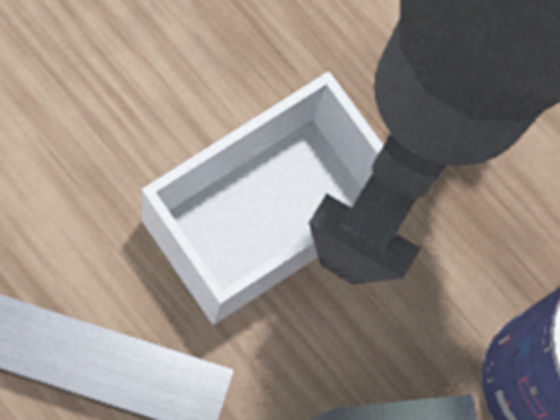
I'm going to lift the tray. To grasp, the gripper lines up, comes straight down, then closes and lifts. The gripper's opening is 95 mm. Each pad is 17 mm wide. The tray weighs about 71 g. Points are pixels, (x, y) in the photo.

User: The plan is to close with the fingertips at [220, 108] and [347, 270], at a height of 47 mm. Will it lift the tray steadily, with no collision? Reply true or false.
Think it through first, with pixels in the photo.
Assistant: Way in: clear.
The fingers overlap it by 3 mm from their tips.
Width at the pads: 63 mm
Once gripped, the pads press on it head-on.
Weight: about 71 g
Center of mass: [268, 204], 4 mm horizontally from the middle of where it's gripped
The pads can hold that.
Answer: true
